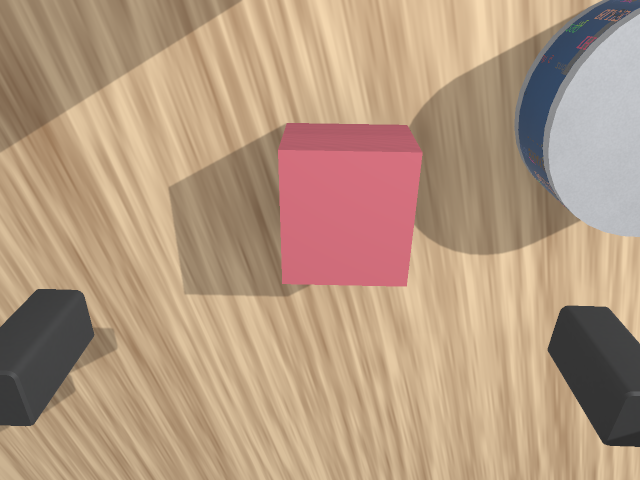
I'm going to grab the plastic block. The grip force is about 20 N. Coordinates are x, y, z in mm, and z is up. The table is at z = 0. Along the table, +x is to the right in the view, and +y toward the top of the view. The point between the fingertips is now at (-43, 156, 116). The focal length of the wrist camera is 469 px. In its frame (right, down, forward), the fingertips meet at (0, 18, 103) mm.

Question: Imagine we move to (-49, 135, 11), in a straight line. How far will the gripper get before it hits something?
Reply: All the way

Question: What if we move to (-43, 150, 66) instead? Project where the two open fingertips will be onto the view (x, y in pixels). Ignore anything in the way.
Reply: (165, 232) and (483, 242)

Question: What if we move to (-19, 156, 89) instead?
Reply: (227, 254) and (605, 266)
